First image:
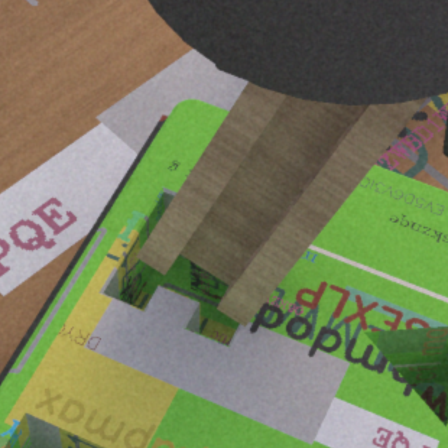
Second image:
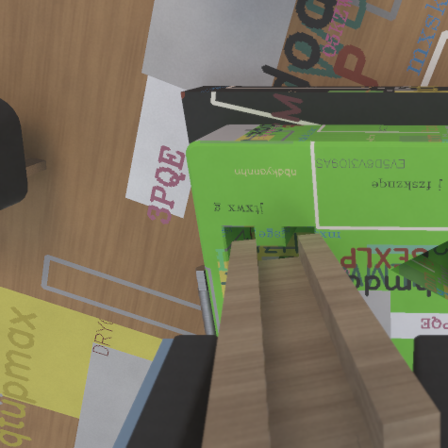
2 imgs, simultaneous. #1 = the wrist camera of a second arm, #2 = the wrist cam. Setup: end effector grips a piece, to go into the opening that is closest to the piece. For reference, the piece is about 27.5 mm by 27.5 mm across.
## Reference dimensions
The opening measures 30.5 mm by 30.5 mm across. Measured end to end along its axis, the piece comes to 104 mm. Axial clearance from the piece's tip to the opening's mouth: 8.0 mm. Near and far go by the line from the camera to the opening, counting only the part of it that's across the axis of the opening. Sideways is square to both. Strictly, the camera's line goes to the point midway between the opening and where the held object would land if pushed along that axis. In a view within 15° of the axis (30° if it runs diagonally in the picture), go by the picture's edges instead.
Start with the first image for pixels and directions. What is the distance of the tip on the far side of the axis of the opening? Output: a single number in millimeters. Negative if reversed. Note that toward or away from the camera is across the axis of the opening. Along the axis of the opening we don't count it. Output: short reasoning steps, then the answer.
The first image: tip at (215, 249), opening at (194, 264)
The second image: tip at (280, 277), opening at (272, 268)
Let g be the gap along the axis, d the offset away from the first image's camera, and s the offset to the right in the first image
s ≈ 4.6 mm
In the first image it looks 3.3 mm out along the axis: 0.54 g + 0.84 d - 0.01 s = 3.3
In the second image it looks 1.6 mm out along the axis: 0.53 g - 0.47 d - 0.71 s = 1.6
Solving: g = 8.1 mm, d = -1.2 mm
Final answer: -1.2

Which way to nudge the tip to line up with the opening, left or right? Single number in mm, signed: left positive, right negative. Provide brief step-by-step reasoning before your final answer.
Tip at (215, 249), opening at (194, 264)
Gap along the axis ≈ 8.0 mm
Pushed straight in, it lands at (215, 269)
Its miss has a component of 20.4 px right
Scale that way ≈ 4.48 px/mm
Offset = 20.4 / 4.48 = 4.6 mm
Final answer: 4.6

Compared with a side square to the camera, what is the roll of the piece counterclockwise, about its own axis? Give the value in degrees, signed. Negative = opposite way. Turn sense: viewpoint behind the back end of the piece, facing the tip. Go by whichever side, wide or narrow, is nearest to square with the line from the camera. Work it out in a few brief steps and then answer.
Across its tip, its midline runs from (162, 215) to (268, 283)
Square to the camera, that would run from (164, 212) to (267, 286)
So it's rolled about 4° counterclockwise
Final answer: 4

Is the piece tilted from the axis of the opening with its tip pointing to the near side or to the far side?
Near side
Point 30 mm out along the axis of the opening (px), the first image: (194, 185)
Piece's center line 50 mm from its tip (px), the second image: (294, 344)
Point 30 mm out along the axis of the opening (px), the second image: (244, 317)
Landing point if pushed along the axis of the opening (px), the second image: (286, 266)
